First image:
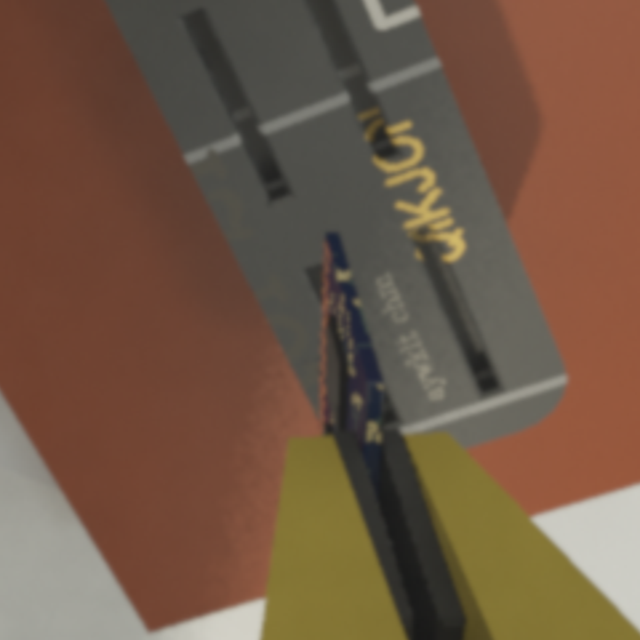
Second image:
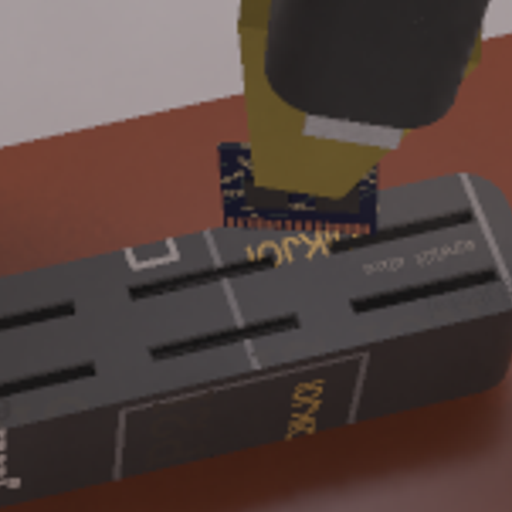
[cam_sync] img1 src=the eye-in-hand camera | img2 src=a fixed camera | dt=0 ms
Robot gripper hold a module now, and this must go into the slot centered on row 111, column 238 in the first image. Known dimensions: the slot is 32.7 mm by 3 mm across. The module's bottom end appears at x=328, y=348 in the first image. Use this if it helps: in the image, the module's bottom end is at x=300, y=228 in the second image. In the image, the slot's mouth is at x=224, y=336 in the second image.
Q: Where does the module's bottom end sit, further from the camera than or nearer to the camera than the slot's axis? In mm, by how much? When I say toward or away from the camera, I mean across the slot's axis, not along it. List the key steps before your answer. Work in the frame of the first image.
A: The first image: leading end at x=328, y=348, slot at x=238, y=111
The second image: leading end at x=300, y=228, slot at x=224, y=336
Let g be the gap along the axis, d the offset away from the first image's camera, and s the offset to the right in the first image
s ≈ 3.0 mm
In the first image it looks 29.8 mm out along the axis: 0.52 g + 0.86 d - 0.01 s = 29.8
In the second image it looks 12.2 mm across the axis (right is positive): 0.96 d - 0.27 s = 12.2
Solving: g = 35.0 mm, d = 13.6 mm
Answer: further, 13.6 mm

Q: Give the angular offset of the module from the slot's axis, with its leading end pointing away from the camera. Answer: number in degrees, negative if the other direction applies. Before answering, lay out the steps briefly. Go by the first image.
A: If it were straight, the module would be seen about 41° from end-on
It's seen about 33° from end-on
Its rear end leans 41 - 33 = 8° nearer to the camera, so its leading end points further from the camera
Answer: 8

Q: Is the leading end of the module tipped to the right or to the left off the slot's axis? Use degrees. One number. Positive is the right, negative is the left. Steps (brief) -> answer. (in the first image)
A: Leading end at x=328, y=348
10 mm back along its center line: x=340, y=398
If it were straight, that would be at x=344, y=406
The difference has a component of 2.2 px to the left
At about 9.04 px/mm, that's 2.2 / 9.04 = 0.2 mm
Its rear end leans asin(0.2 / 10) = 1° that way, so its leading end points to the right
Answer: 1

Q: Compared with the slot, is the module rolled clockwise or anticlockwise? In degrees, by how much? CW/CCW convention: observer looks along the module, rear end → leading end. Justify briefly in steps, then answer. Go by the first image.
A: Across its leading end, its midline runs from x=321, y=348 to x=334, y=348
Matched to the slot, that would run from x=321, y=350 to x=334, y=346
So it's rolled about 23° clockwise
Answer: clockwise, 23 degrees
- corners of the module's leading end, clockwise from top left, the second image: x=225, y=220, x=377, y=228, x=377, y=235, x=224, y=227
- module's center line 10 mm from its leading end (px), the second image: x=299, y=202
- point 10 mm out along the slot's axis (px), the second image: x=228, y=312
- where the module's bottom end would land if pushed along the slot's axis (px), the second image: x=284, y=319
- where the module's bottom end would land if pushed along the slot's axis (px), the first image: x=280, y=184
